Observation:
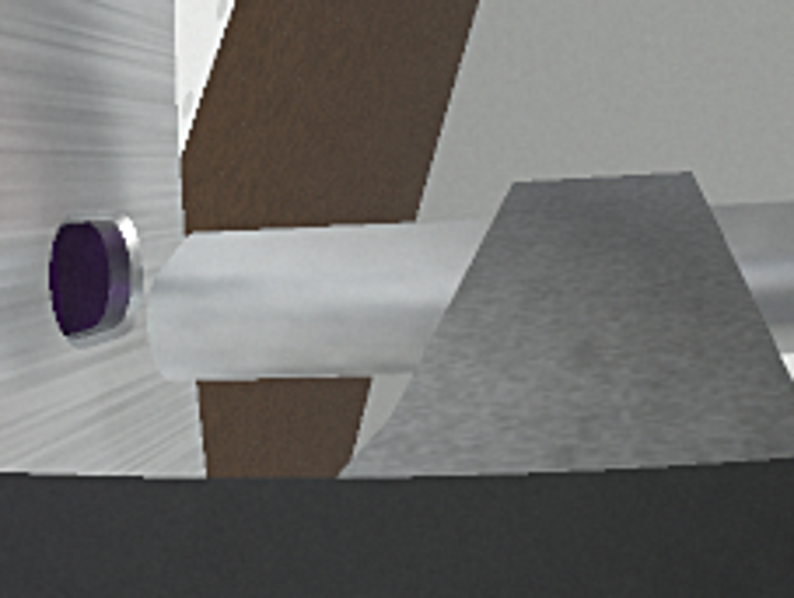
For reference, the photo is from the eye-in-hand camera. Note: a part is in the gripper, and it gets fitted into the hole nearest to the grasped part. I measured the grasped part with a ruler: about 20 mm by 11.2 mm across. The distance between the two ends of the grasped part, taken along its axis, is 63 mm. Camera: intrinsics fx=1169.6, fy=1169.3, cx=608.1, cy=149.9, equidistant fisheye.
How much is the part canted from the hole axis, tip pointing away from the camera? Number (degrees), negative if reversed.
0
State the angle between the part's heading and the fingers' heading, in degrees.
90 degrees
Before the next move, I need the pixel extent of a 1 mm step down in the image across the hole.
9.6
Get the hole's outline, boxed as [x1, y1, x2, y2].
[54, 219, 139, 339]
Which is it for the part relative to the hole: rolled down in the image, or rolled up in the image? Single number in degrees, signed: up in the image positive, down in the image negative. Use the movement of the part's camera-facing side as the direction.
-20
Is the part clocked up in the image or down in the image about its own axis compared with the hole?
Down
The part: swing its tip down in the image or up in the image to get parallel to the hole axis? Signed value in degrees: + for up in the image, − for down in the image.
0
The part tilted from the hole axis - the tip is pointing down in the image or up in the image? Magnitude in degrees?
0 degrees
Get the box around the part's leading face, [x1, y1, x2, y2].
[147, 233, 214, 379]
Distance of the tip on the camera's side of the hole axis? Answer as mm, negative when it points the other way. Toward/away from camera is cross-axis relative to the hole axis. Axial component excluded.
-1.8
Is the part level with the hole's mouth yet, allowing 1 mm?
No
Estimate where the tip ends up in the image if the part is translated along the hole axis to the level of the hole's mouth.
[108, 306]
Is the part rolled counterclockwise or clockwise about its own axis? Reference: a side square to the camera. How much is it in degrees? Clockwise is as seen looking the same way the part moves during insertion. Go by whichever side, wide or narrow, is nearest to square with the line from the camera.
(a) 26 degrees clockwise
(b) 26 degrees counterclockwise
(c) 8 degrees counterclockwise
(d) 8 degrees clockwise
b
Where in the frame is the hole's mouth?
[99, 277]
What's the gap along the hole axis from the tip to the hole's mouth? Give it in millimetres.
8.8 mm
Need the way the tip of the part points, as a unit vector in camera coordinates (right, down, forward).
[-1.00, 0.06, 0.02]
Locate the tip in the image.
[183, 304]
